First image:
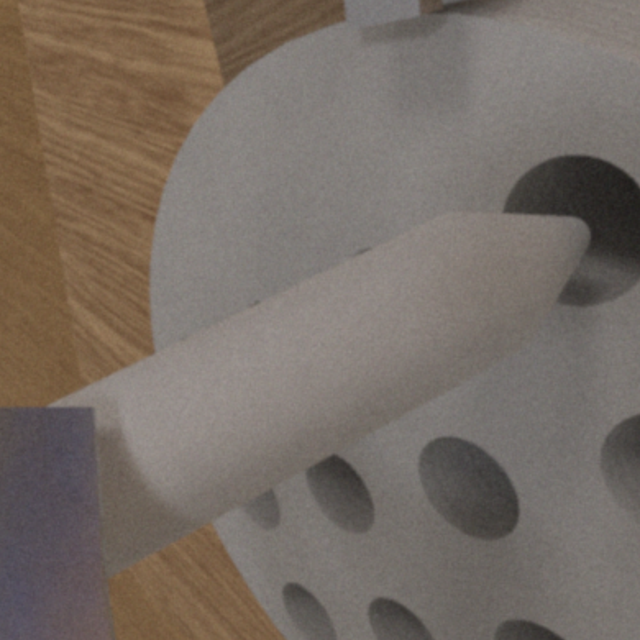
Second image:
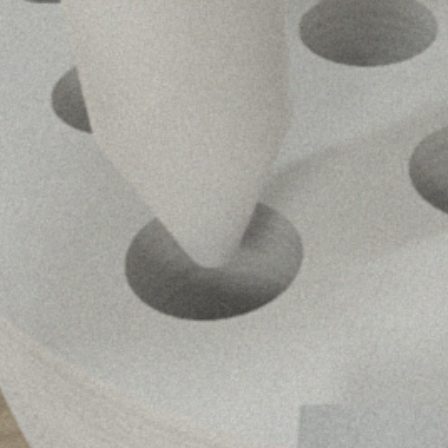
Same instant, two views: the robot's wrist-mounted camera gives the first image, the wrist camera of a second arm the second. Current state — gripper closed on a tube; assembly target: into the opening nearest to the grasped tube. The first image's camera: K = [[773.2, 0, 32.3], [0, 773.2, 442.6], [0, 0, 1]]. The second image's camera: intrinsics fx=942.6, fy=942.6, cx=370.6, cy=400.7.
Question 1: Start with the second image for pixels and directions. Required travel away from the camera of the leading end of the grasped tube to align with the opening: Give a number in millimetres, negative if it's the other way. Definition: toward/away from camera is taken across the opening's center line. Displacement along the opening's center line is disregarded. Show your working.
The second image: tip at [213, 253], opening at [214, 255]
The first image: tip at [571, 235], opening at [571, 233]
Let g be the gap along the axis, d the offset away from the second image's camera, and s the offset to the right in the second image
s ≈ -0.1 mm
In the second image it looks 0.4 mm out along the axis: 0.74 g + 0.67 d = 0.4
In the first image it looks 0.3 mm across the axis (down is positive): 0.96 d - 0.29 s = 0.3
Solving: g = 0.3 mm, d = 0.3 mm
So: -0.3
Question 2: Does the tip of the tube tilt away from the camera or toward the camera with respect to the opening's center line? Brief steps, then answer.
Tip at [213, 253]
30 mm back along its center line: [188, 86]
If it were straight, that would be at [182, 90]
The difference has a component of 3.9 px away from the camera
At about 4.19 px/mm, that's 3.9 / 4.19 = 0.9 mm
Its tail end leans asin(0.9 / 30) = 2° that way, so its tip points toward the camera
So: Toward
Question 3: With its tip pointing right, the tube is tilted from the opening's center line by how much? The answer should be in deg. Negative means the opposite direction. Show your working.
Tip at [213, 253]
30 mm back along its center line: [188, 86]
If it were straight, that would be at [182, 90]
The difference has a component of 6.9 px right
At about 7.37 px/mm, that's 6.9 / 7.37 = 0.9 mm
Its tail end leans asin(0.9 / 30) = 2° that way, so its tip points left
So: -2
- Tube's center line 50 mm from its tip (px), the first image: [362, 343]
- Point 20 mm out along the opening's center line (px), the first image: [494, 270]
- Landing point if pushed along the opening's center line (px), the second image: [213, 254]
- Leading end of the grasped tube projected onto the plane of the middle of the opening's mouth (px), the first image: [572, 234]
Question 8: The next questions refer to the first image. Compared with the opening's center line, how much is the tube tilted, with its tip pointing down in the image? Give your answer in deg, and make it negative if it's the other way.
-1
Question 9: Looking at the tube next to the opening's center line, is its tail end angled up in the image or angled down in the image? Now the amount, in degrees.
Down, 1 degree
